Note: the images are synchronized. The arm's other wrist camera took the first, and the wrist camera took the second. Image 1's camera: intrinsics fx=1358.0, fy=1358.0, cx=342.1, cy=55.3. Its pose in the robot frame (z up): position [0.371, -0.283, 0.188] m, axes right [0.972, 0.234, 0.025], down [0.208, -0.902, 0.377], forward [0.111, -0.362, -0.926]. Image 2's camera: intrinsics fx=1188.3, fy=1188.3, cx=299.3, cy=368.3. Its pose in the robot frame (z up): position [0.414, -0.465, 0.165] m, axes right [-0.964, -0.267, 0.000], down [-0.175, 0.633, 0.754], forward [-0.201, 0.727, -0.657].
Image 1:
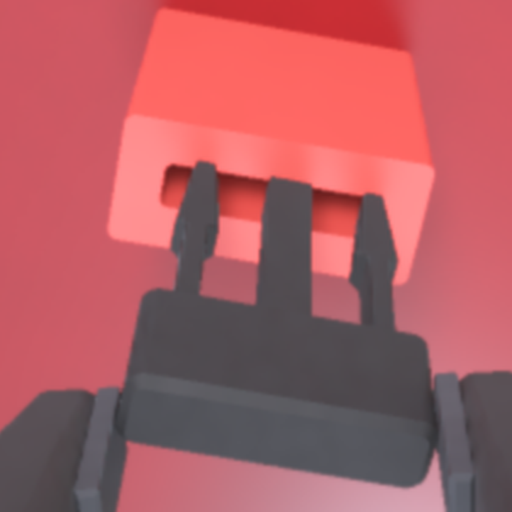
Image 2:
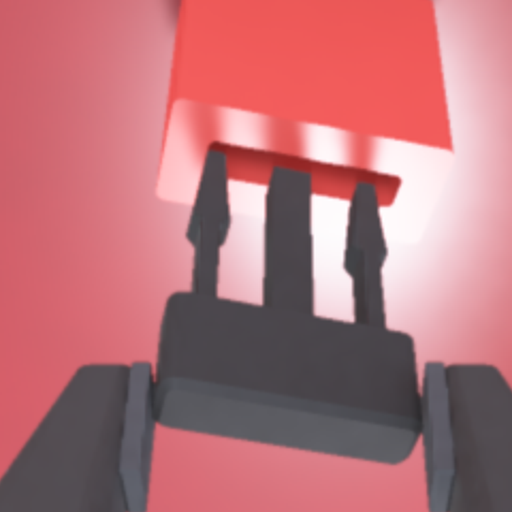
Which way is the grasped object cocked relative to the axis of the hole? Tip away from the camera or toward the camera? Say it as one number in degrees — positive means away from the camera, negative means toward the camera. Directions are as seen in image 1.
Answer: -3

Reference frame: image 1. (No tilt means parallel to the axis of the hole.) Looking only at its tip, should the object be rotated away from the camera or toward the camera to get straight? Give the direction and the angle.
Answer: Away from the camera, 3°

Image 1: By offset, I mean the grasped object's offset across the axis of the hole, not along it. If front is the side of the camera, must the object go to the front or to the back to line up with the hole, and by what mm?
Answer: To the back, 1.2 mm.

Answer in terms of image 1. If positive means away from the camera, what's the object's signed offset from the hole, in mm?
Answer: -1.2 mm

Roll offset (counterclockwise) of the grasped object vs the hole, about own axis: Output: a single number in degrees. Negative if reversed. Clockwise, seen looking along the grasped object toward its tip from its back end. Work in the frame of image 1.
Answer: -2

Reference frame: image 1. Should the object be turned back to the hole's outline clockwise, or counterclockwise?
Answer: counterclockwise

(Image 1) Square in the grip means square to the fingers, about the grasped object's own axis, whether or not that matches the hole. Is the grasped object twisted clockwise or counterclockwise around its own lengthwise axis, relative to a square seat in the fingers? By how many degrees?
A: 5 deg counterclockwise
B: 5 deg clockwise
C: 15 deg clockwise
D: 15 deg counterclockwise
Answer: C

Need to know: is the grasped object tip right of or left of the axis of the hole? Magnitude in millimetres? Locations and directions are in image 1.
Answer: Right, 2.0 mm

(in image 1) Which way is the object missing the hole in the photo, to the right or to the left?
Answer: It's missing it to the right.

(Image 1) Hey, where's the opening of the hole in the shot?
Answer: [270, 202]

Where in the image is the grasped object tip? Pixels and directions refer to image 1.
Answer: [286, 195]

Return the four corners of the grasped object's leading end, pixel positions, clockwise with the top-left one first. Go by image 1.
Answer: [196, 158], [385, 195], [374, 231], [188, 196]

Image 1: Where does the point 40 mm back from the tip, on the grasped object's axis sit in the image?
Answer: [279, 405]

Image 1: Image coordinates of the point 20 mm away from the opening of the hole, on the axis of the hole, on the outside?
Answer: [265, 288]

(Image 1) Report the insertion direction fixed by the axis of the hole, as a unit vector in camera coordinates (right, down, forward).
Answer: [-0.02, -0.38, 0.93]

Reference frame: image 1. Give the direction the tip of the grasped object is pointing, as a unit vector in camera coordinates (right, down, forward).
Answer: [-0.02, -0.42, 0.91]

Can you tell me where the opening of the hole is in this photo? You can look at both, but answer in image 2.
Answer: [303, 175]

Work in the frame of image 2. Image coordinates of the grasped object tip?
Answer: [287, 182]

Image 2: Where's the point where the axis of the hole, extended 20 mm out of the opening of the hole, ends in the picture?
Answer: [303, 277]

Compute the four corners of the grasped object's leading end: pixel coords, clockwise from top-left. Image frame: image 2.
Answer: [207, 149], [376, 185], [364, 214], [199, 180]

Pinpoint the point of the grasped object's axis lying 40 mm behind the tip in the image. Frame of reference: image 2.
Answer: [288, 396]

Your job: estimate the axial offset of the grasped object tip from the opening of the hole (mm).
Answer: 0.3 mm

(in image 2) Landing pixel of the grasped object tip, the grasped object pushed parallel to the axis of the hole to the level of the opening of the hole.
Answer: [287, 181]

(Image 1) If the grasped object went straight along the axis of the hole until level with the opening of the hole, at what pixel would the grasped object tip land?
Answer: [286, 194]

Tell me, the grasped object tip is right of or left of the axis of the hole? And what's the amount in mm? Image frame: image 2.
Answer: Left, 2.1 mm
